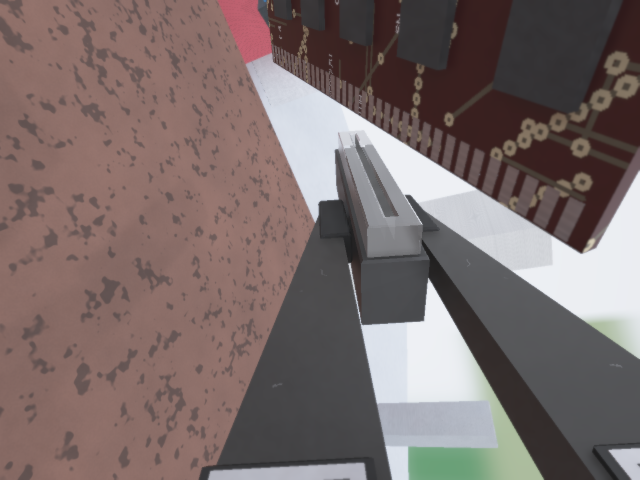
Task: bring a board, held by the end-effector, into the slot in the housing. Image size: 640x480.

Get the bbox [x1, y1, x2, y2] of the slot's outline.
[350, 133, 394, 213]
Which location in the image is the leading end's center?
(356, 111)
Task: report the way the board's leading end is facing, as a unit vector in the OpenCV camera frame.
[0.05, 0.78, 0.62]
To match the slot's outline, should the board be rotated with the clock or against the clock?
with
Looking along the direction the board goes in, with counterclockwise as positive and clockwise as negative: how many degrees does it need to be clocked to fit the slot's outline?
-23°
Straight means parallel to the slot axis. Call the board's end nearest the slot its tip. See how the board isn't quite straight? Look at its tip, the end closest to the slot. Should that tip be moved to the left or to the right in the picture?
Right
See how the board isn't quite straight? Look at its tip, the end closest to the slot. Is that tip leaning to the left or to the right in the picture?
Left
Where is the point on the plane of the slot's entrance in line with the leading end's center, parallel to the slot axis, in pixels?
(358, 239)
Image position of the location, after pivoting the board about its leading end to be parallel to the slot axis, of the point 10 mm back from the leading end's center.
(355, 37)
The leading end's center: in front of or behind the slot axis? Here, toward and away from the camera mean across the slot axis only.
in front
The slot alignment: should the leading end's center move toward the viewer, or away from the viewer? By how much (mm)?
away, 47 mm
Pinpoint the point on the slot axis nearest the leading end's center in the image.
(365, 79)
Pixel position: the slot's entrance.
(365, 161)
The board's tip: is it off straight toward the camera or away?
Away, by 10°.
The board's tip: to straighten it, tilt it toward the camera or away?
Toward, by 10°.
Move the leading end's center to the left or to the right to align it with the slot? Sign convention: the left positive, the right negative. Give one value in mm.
-2
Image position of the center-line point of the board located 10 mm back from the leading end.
(358, 38)
